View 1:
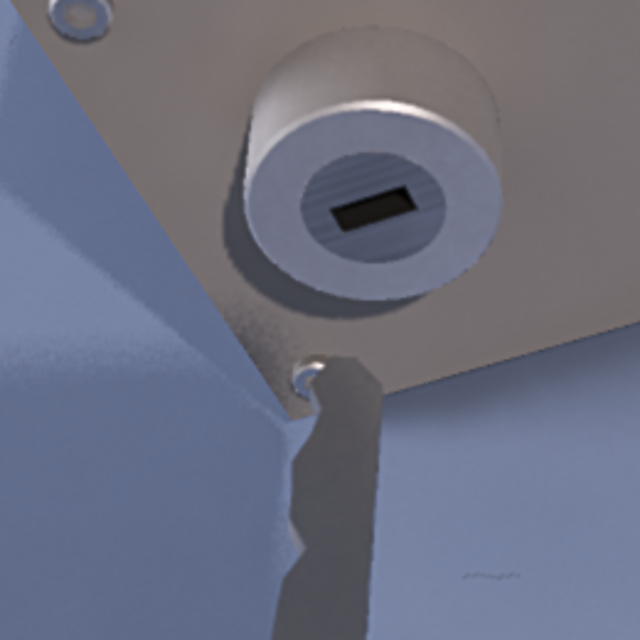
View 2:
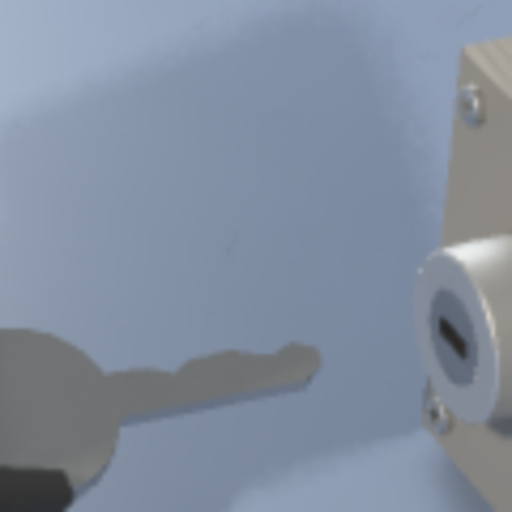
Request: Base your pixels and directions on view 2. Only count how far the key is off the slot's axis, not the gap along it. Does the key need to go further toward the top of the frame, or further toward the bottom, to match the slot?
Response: Further toward the bottom
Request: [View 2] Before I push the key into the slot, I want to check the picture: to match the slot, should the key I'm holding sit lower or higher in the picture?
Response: lower
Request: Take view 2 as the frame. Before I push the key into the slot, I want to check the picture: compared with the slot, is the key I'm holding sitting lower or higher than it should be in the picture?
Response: higher
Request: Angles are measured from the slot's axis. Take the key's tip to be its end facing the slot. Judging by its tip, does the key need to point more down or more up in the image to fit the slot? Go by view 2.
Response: up
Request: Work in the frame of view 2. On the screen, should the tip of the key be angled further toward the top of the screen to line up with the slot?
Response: Yes
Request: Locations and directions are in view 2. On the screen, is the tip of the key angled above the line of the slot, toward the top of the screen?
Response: No
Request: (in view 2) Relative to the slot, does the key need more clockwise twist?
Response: No.
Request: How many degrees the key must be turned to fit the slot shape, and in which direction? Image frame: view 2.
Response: 22° counterclockwise
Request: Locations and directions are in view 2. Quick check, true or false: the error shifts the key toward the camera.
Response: False
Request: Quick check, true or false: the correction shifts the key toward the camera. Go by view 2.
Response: True
